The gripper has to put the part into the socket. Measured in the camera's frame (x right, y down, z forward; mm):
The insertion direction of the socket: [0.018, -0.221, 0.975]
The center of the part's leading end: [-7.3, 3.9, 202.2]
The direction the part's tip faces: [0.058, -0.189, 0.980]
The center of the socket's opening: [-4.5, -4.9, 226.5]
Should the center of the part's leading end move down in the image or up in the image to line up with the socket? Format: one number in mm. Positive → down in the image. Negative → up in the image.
-3
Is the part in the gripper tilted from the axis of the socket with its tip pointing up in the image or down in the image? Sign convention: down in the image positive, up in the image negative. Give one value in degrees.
2
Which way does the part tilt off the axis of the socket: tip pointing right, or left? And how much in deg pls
Right, 2°
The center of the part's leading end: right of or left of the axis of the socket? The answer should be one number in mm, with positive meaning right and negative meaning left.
-2
